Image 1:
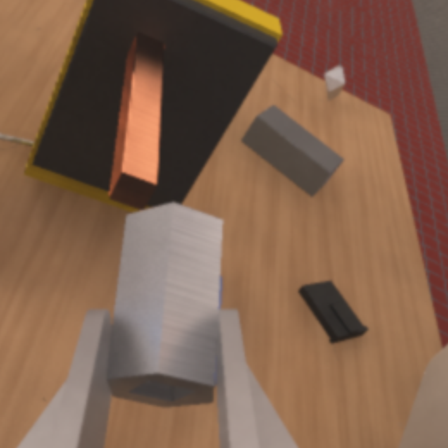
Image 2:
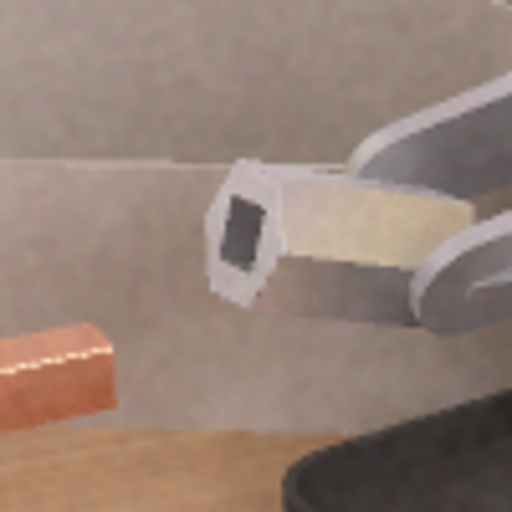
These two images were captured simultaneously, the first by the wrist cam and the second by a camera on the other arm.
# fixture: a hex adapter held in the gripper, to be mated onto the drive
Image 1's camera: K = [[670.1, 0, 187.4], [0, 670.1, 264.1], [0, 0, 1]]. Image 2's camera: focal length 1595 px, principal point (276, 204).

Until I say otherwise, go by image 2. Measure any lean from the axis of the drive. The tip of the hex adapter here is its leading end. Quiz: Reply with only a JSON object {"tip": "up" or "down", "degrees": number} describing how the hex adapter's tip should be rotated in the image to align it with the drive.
{"tip": "down", "degrees": 15}
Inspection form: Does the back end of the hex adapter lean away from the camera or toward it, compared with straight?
The back end leans 11° away from the camera.
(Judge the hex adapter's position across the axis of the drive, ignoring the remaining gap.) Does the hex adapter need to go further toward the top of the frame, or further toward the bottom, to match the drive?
Further toward the bottom
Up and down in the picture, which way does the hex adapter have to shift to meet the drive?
Down
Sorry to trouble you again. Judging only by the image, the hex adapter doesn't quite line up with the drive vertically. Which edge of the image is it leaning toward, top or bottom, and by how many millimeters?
Top, 14 mm
